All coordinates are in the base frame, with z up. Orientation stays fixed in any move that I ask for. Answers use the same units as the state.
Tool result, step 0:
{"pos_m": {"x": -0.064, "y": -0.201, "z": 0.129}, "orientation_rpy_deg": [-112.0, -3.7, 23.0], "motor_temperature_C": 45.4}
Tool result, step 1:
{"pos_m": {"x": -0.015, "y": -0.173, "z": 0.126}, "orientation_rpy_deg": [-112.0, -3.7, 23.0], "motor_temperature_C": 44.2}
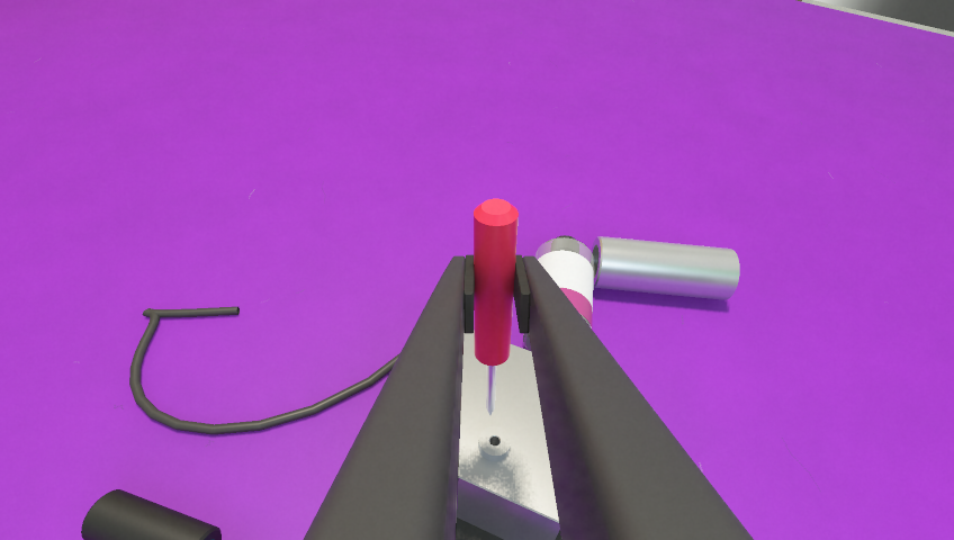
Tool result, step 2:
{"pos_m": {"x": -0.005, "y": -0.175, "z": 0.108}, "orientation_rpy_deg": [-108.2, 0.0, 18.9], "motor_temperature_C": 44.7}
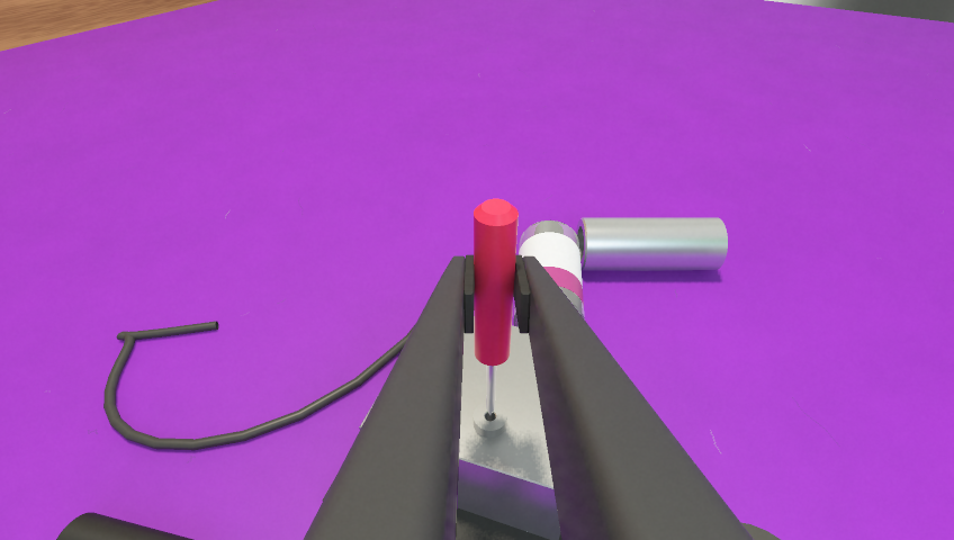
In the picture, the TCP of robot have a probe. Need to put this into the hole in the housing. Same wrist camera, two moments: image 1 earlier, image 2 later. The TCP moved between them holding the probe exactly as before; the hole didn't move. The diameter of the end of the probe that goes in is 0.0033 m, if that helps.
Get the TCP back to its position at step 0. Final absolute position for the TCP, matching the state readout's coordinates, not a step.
{"x": -0.064, "y": -0.201, "z": 0.129}

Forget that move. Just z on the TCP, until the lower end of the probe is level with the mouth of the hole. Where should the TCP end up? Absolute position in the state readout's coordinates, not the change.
{"x": -0.005, "y": -0.175, "z": 0.107}

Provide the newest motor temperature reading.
44.7 C
